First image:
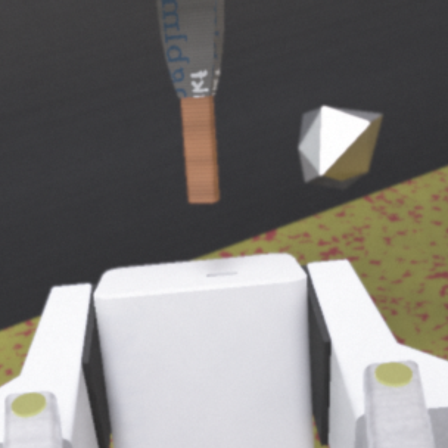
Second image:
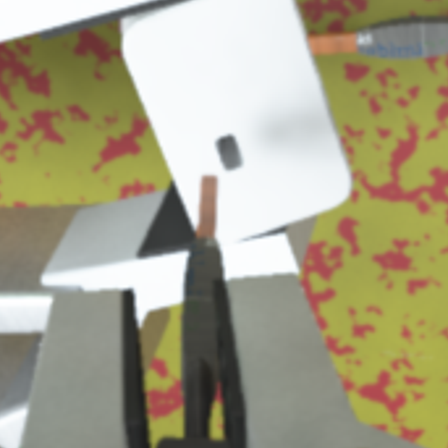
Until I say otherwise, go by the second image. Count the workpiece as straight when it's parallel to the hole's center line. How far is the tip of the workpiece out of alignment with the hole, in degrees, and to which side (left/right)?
5 degrees, right
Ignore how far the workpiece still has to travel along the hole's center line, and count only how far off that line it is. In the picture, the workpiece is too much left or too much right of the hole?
Too much left
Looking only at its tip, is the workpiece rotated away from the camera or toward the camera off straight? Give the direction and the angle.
Toward the camera, 2°
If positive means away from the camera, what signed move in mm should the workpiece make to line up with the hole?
+1.4 mm
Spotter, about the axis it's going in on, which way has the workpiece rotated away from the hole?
Clockwise
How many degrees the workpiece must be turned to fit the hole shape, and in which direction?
21° counterclockwise
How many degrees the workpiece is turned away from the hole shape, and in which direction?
21° clockwise
